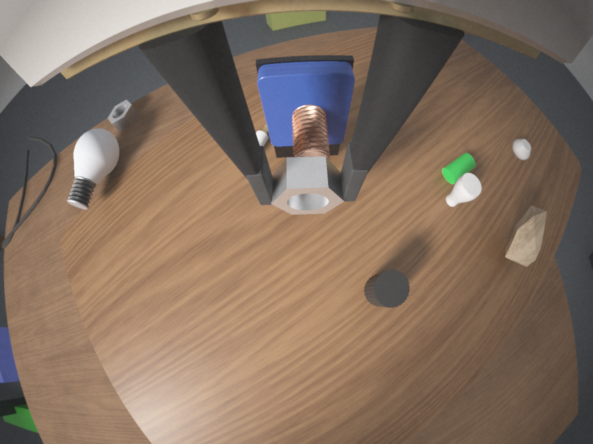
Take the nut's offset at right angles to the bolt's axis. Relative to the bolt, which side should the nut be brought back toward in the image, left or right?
Right

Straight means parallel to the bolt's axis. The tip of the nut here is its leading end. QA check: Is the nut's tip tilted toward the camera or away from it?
The tip is tilted 2° away from the camera.

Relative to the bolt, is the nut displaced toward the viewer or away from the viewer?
Away from the viewer

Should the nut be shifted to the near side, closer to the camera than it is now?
Yes

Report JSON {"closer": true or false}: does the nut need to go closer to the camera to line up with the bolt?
{"closer": true}
